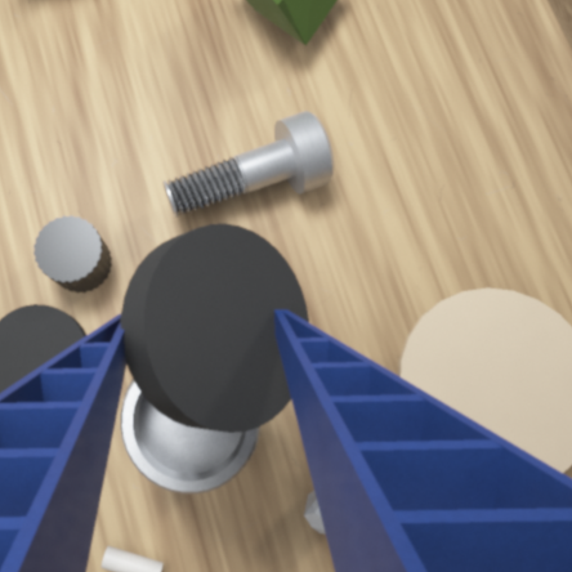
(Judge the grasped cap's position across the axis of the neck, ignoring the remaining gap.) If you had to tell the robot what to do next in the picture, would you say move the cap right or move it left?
I'd say move it left.
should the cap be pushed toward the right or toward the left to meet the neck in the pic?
toward the left
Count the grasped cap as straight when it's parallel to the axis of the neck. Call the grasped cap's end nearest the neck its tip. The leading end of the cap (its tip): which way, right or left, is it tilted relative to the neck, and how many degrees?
Left, 34.9°
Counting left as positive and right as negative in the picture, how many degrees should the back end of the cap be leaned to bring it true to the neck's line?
34.9°
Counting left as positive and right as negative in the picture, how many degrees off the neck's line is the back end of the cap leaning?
-34.9°
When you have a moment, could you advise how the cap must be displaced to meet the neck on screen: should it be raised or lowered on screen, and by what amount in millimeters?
Lowered, 26.0 mm
